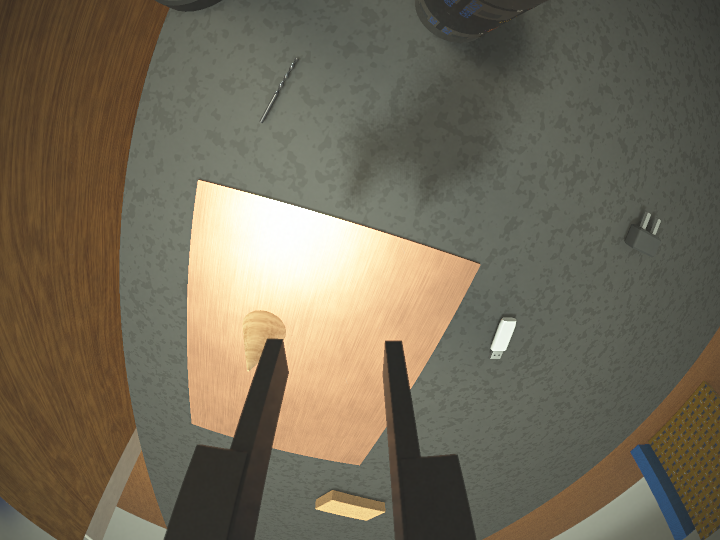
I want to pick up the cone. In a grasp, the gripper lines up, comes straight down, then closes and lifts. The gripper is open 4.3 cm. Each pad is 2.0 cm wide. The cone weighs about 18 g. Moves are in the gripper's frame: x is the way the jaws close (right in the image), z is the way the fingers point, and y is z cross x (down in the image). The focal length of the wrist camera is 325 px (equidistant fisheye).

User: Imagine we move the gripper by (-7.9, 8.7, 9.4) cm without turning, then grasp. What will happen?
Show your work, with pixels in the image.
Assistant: Open fingertips: (230, 353) and (277, 356)
Their height above the table: 3.9 cm
Way in: clear.
The fingers overlap it by 1.9 cm from their tips.
Width at the pads: 1.4 cm
Once gripped, the pads press on it about 20° from head-on.
Weight: about 18 g
Center of mass: (260, 338), 0.0 cm horizontally from the middle of where it's gripped
The pads can hold that.
Answer: It's held firmly, and lifts cleanly.

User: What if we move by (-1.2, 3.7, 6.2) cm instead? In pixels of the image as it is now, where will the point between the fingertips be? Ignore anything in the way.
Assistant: (323, 334)

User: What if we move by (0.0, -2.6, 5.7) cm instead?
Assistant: (338, 250)

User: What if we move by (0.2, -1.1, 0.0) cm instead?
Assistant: (337, 337)

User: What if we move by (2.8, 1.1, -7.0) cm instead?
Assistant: (414, 518)

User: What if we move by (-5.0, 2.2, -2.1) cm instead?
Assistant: (225, 416)

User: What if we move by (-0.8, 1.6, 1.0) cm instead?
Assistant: (320, 367)

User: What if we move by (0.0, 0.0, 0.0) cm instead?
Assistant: (335, 357)

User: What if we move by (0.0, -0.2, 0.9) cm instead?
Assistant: (335, 341)
